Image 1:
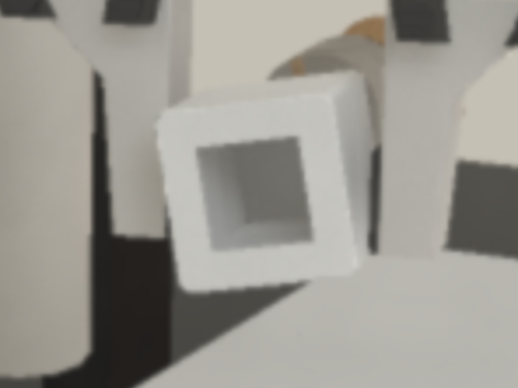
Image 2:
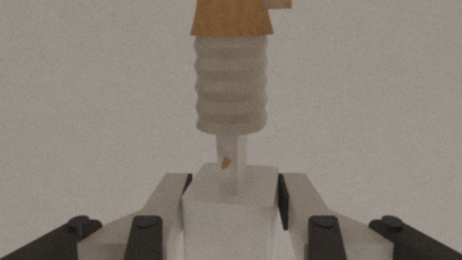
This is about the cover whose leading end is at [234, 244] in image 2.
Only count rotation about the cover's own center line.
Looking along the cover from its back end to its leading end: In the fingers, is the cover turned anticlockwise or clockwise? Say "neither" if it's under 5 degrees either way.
clockwise
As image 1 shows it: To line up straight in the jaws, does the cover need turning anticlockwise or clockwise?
clockwise
